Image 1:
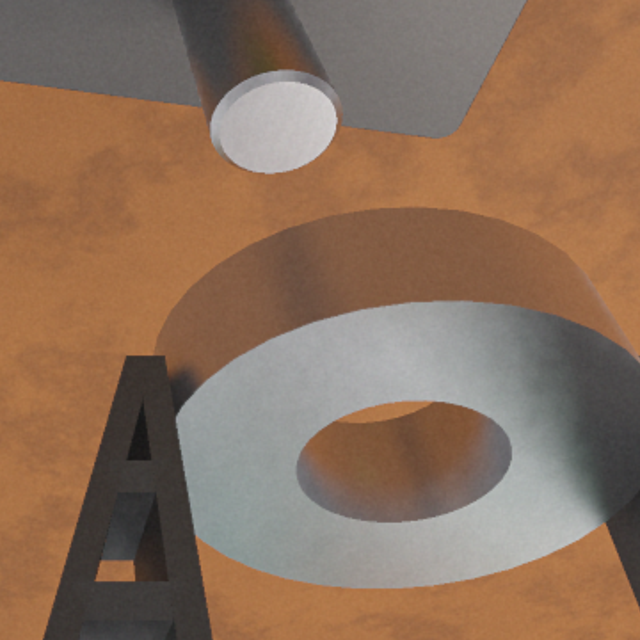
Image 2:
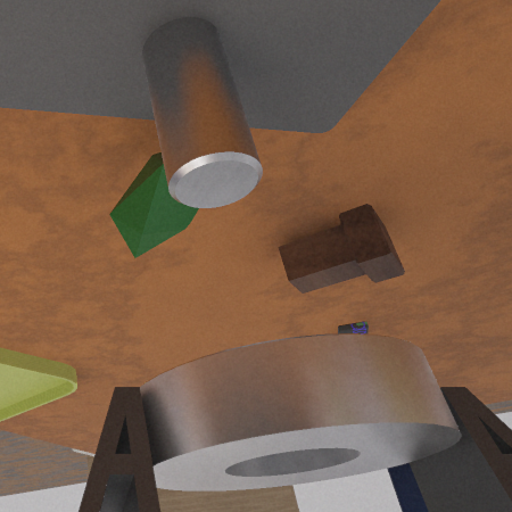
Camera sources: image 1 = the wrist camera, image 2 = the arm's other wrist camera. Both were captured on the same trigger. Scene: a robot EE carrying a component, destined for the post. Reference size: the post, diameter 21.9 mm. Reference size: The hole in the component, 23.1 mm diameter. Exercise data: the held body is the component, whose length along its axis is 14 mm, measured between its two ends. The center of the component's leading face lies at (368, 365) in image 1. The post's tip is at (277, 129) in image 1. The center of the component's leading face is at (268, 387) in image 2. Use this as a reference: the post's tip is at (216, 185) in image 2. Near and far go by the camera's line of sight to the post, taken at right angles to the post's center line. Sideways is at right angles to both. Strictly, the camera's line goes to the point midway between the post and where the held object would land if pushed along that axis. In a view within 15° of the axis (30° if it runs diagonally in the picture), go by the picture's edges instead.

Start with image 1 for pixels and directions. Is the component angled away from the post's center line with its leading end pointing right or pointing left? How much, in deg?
2° right
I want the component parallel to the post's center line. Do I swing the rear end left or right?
right
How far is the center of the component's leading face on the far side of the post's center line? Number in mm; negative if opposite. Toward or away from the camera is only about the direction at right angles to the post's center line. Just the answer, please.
0
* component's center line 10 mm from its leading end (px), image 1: (392, 437)
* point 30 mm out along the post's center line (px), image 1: (327, 258)
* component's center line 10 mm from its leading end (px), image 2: (284, 442)
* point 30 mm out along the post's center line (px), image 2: (245, 301)
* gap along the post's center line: 48 mm
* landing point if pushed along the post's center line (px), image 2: (216, 185)
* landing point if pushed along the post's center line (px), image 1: (277, 129)
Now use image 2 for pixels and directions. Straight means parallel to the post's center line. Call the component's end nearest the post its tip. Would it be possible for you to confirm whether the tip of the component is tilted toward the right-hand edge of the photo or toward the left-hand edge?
It is tilted toward the left-hand edge.
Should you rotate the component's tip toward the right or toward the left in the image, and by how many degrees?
Toward the right, 2°
